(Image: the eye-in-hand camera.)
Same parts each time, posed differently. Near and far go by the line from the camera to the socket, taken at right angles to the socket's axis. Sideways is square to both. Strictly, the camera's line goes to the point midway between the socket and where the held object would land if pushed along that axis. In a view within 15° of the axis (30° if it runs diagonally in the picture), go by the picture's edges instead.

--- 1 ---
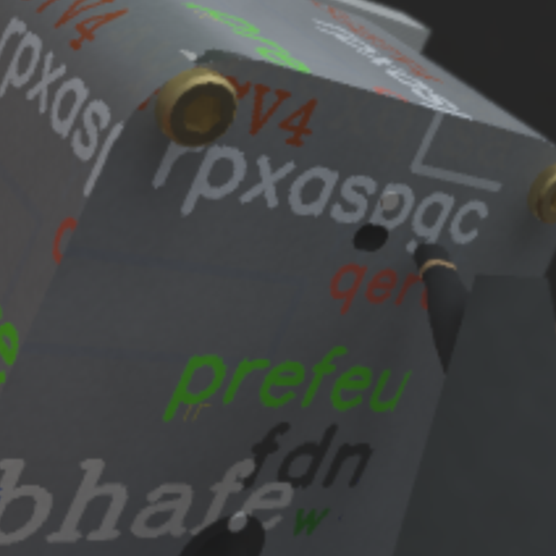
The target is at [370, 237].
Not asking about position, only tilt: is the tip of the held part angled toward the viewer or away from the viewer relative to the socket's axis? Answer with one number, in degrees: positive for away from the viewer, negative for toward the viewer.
9

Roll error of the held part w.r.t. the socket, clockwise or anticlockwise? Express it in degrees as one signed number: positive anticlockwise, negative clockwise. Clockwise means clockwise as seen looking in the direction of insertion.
1

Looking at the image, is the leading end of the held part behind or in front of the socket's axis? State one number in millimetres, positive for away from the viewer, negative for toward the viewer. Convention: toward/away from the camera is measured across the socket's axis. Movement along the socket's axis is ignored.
8

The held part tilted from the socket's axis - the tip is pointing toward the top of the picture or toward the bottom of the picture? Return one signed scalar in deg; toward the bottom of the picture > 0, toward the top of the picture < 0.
-16

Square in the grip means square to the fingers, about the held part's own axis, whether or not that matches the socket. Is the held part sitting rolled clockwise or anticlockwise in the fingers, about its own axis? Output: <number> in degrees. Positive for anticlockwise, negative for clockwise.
-28

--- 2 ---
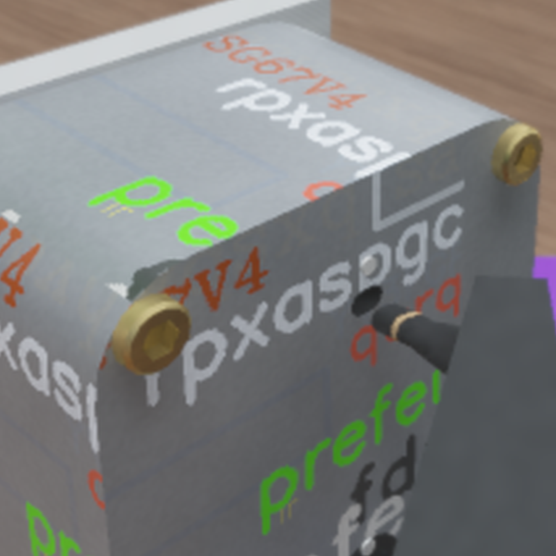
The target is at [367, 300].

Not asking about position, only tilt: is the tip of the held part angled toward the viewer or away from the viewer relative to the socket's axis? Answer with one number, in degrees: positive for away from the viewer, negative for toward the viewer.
7

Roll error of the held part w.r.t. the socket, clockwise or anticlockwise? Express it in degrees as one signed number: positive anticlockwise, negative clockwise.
-10

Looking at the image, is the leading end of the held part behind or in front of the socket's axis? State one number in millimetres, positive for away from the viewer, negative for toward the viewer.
1

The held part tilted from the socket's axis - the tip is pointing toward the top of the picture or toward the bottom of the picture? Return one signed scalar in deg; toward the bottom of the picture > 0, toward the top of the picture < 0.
4

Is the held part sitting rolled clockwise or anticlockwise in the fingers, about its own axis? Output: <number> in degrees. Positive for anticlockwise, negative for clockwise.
-10

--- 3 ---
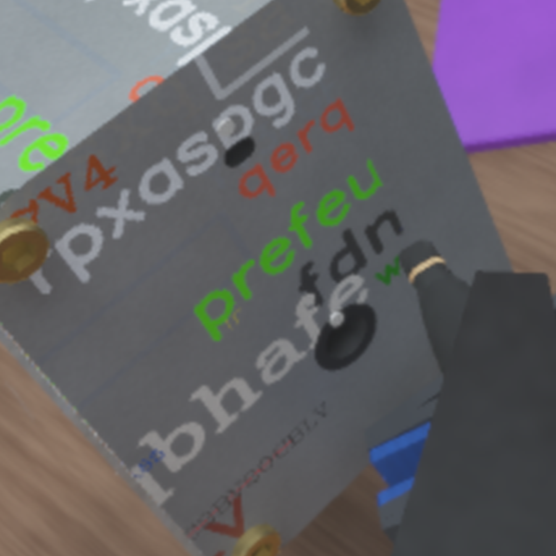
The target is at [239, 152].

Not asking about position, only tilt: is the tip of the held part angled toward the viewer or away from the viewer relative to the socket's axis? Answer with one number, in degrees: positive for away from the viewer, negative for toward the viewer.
6

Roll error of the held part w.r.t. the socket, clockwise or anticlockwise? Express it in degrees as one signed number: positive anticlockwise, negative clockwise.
1

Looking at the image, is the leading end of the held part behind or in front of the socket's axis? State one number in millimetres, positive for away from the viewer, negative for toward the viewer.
1

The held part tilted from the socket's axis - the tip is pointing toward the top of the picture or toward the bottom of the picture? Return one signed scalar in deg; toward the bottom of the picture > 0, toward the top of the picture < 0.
-15

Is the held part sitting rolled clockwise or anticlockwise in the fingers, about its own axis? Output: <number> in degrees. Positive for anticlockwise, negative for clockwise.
24

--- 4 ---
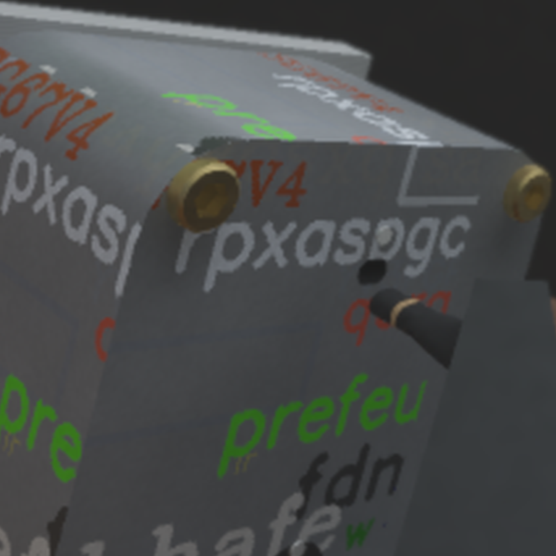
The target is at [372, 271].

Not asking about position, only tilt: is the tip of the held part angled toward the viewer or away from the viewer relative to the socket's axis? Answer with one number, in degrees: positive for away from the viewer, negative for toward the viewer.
-2

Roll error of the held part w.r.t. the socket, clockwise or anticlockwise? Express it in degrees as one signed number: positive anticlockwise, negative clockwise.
9

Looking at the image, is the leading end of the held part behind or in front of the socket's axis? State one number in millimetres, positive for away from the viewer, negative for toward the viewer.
-6

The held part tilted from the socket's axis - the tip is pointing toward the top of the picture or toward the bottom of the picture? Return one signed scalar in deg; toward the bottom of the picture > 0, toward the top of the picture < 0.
1

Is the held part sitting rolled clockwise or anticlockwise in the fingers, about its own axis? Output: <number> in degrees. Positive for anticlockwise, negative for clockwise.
-11

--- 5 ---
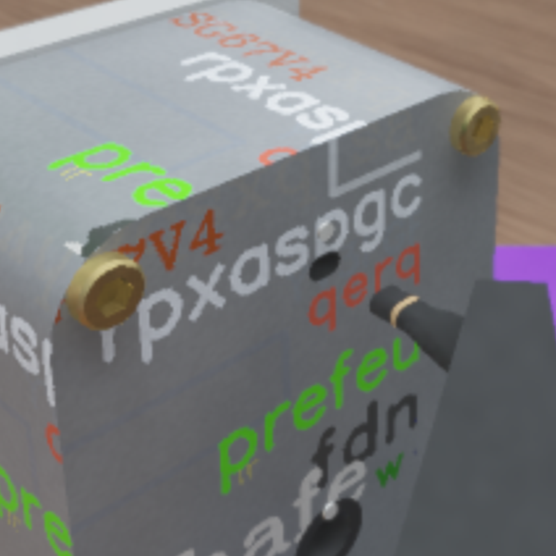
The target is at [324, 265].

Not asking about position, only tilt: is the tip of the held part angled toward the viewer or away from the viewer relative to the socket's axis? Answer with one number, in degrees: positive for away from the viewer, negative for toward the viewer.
0

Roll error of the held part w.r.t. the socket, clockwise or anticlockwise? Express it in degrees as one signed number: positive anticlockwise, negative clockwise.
0

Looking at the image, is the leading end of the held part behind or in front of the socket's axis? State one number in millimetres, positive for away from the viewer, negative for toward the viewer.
0

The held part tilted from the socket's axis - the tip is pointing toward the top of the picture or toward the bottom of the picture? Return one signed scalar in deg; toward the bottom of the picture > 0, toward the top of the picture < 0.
0

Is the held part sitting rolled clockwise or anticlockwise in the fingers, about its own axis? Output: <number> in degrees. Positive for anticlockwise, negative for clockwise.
0

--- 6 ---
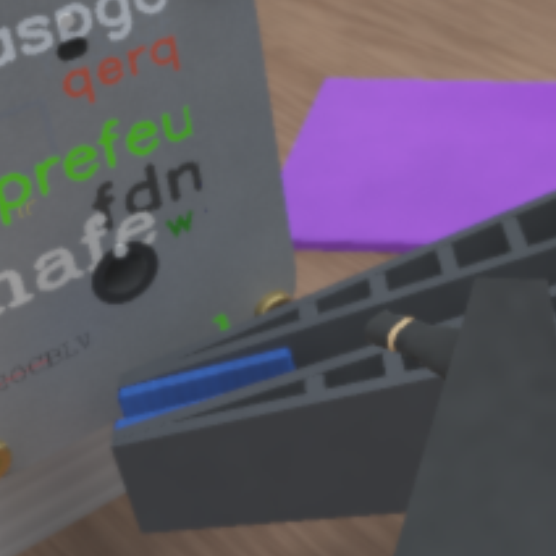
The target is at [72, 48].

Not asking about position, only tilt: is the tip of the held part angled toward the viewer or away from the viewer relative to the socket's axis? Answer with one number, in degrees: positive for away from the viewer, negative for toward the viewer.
-2

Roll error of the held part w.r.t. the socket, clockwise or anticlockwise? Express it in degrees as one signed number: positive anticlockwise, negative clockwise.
-3

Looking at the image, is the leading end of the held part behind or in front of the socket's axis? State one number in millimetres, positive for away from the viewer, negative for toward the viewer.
5

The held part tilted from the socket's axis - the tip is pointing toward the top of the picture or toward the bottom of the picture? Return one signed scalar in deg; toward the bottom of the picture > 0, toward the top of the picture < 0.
17

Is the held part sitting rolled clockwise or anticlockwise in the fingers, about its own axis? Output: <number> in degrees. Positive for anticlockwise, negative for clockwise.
3

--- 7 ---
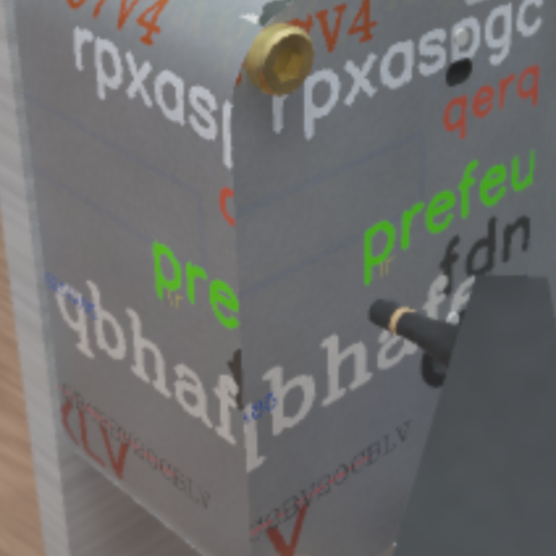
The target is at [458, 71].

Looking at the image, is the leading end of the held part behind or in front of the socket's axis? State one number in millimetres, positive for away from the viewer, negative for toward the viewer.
-5

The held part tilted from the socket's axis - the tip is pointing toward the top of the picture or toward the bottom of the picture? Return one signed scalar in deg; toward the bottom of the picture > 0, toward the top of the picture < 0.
4

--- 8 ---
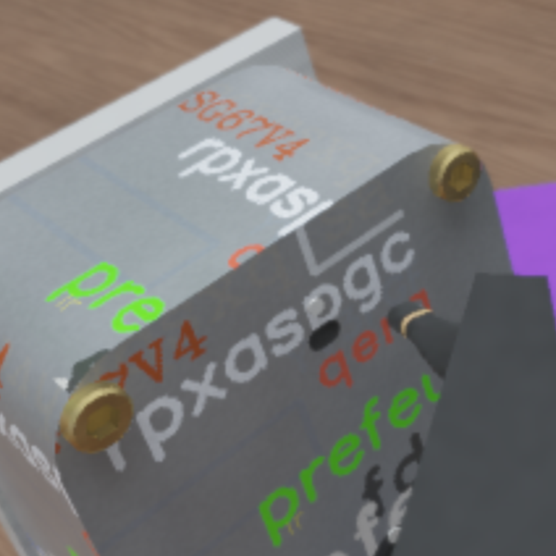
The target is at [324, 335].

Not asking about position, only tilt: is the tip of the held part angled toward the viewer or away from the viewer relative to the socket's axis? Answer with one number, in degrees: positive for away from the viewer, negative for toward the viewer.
9

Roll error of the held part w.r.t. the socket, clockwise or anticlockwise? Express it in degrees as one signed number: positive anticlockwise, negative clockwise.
-14

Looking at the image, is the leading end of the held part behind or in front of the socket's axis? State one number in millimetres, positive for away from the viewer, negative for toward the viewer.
-5

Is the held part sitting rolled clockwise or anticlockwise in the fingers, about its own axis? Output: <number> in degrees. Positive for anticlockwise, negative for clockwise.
1
